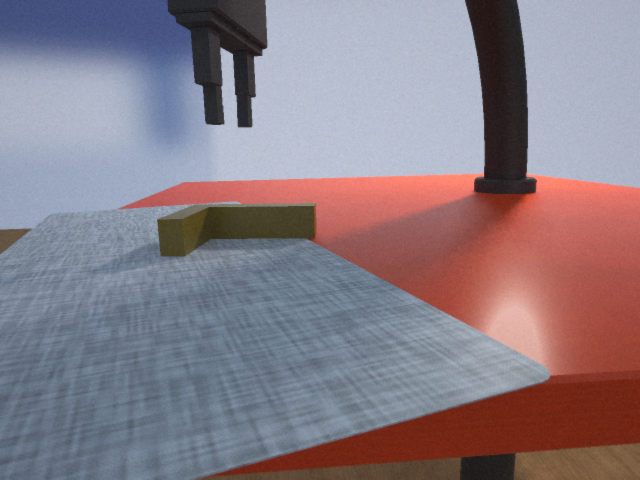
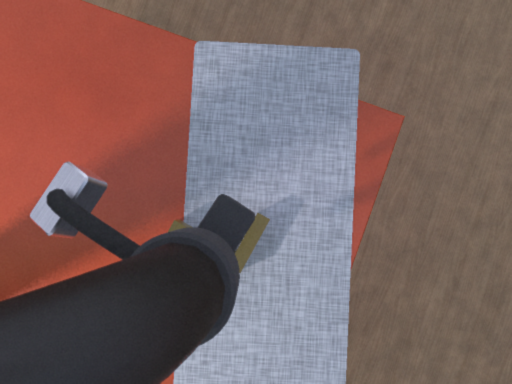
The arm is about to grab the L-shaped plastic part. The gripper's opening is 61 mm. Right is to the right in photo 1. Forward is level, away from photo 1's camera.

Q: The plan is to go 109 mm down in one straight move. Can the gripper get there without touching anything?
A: No.
